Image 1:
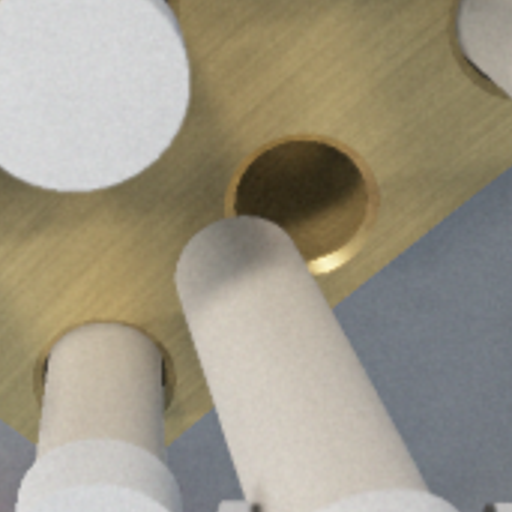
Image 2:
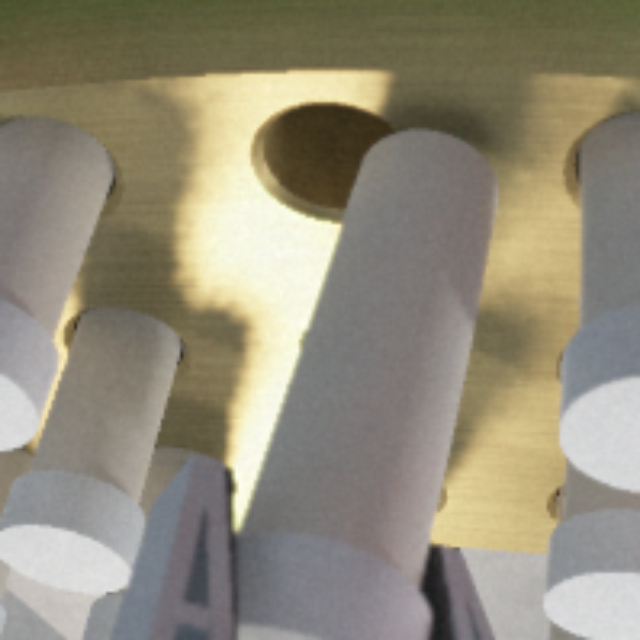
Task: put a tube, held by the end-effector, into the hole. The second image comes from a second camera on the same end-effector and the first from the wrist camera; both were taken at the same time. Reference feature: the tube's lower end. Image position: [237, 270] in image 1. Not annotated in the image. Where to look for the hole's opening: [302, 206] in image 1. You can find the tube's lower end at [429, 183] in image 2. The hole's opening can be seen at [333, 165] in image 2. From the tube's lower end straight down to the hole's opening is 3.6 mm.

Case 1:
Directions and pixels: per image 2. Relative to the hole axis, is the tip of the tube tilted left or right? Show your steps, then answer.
Tip at [429, 183]
50 mm back along its center line: [366, 422]
If it were straight, that would be at [393, 451]
The difference has a component of 33.2 px left
At about 7.97 px/mm, that's 33.2 / 7.97 = 4.2 mm
Its back end leans asin(4.2 / 50) = 5° that way, so its tip points right
Answer: right
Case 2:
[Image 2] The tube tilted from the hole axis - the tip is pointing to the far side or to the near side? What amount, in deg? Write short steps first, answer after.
If it were straight, the tube would be seen about 43° from end-on
It's seen about 38° from end-on
Its back end leans 43 - 38 = 5° to the near side, so its tip points to the far side
Answer: 5° to the far side
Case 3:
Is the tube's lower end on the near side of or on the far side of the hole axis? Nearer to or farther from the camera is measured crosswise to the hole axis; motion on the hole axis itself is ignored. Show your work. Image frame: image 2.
Image 2: tip at [429, 183], hole at [333, 165]
Image 1: tip at [237, 270], hole at [302, 206]
Let g be the gap along the axis, d the offset away from image 2's camera, and s the offset to the right in image 2
s ≈ 15.0 mm
In image 2 it looks -0.4 mm out along the axis: 0.68 g + 0.73 d - 0.04 s = -0.4
In image 1 it looks 6.6 mm out along the axis: 0.39 g - 0.9 d + 0.16 s = 6.6
Solving: g = 3.6 mm, d = -3.1 mm
Answer: near side
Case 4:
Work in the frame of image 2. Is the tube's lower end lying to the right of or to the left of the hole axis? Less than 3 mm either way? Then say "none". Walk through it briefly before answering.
Tip at [429, 183], hole at [333, 165]
Gap along the axis ≈ 3.6 mm
Pushed straight in, it lands at [431, 168]
Its miss has a component of 97.1 px right
Scale that way ≈ 6.45 px/mm
Offset = 97.1 / 6.45 = 15.1 mm
Answer: right
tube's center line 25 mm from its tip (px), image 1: [269, 344]
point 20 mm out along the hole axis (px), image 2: [315, 255]
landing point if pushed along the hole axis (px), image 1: [235, 261]
